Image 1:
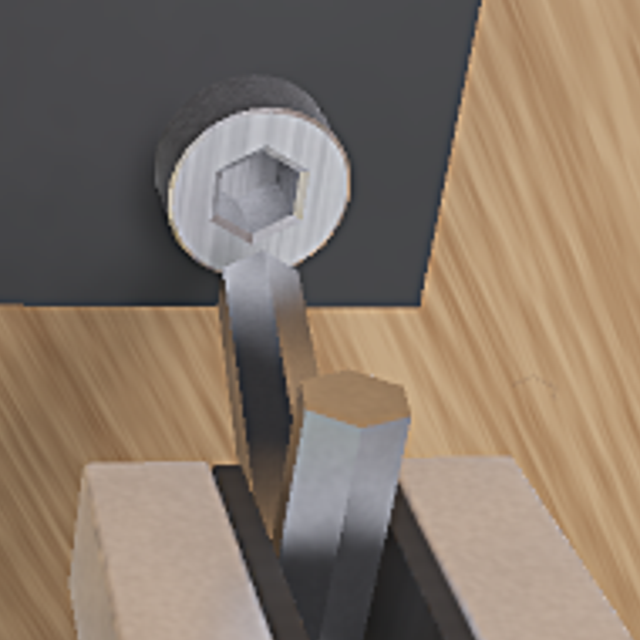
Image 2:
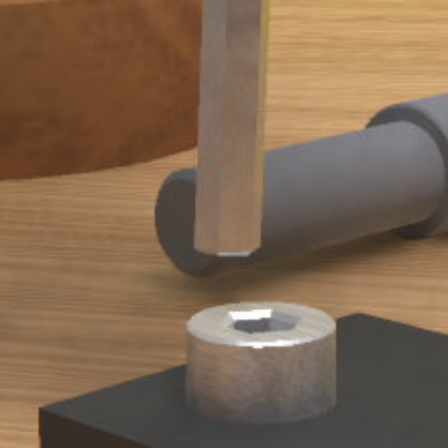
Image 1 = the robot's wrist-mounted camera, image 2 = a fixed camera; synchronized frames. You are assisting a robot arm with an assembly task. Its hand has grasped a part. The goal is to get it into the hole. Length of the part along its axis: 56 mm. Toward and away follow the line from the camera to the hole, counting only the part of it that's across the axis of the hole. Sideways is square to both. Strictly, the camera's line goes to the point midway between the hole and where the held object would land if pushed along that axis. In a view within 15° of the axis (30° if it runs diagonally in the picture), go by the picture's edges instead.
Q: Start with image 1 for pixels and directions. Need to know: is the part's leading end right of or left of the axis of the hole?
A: left
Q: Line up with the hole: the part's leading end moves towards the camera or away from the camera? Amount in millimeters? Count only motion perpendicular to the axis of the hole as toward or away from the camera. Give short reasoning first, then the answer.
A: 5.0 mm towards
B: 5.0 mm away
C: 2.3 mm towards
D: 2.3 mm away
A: Image 1: tip at [257, 285], hole at [259, 196]
Image 2: tip at [227, 251], hole at [260, 321]
Let g be the gap along the axis, d the offset away from image 1's camera, and s the offset to the right in image 1
s ≈ -3.4 mm
In image 1 it looks 7.4 mm out along the axis: 0.43 g + 0.9 d + 0.02 s = 7.4
In image 2 it looks 8.0 mm out along the axis: 0.96 g + 0.08 d - 0.27 s = 8.0
Solving: g = 7.0 mm, d = 5.0 mm
So: A
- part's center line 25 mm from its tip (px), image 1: [279, 424]
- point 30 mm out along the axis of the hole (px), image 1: [326, 339]
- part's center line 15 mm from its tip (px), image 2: [231, 120]
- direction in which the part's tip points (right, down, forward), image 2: [-0.01, 0.98, 0.21]
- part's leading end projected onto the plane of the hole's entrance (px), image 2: [227, 310]
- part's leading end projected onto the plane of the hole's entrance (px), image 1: [243, 254]
